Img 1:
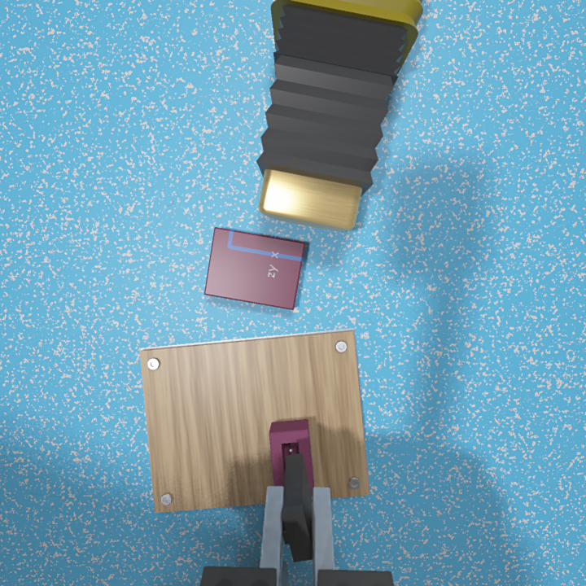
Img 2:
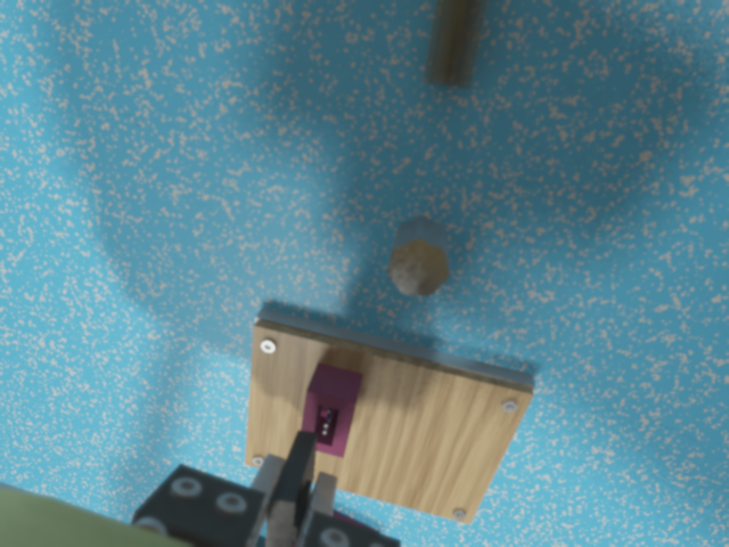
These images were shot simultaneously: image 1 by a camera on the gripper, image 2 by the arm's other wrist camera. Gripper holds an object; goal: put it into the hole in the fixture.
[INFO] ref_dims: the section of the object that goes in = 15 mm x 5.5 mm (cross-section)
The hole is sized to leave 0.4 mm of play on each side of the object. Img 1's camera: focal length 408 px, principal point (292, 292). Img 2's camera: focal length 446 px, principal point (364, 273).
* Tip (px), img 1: (299, 472)
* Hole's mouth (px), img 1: (291, 464)
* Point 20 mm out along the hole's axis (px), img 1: (290, 491)
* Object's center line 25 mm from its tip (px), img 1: (298, 532)
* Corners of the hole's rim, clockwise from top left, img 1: (281, 443), (298, 442), (302, 485), (285, 486)
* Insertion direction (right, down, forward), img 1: [0.02, 0.00, 1.00]
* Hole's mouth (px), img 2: (325, 426)
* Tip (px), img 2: (306, 454)
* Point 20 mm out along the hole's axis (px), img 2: (306, 485)
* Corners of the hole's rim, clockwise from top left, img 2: (318, 404), (339, 410), (332, 446), (312, 441)
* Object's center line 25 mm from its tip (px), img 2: (281, 525)
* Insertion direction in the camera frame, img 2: [0.16, -0.46, 0.87]
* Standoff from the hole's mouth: 10 mm
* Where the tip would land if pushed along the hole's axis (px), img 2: (315, 426)
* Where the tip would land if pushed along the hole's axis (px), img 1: (299, 460)

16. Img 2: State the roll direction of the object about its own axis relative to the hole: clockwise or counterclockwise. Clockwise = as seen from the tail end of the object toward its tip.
Counterclockwise

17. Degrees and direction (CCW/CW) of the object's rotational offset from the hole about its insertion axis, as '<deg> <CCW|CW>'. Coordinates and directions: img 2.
6.1 CCW

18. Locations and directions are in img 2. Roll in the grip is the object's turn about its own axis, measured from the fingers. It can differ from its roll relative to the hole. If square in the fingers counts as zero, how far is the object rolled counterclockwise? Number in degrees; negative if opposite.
12.5

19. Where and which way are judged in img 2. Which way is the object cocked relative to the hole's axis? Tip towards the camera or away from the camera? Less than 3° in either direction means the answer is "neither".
Away

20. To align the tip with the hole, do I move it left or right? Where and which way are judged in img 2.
Right

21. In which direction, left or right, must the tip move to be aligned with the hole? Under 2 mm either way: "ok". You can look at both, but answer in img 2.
Right

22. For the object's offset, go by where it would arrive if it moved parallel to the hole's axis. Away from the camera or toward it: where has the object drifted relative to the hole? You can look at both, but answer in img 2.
Away from it

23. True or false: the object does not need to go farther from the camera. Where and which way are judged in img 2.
True
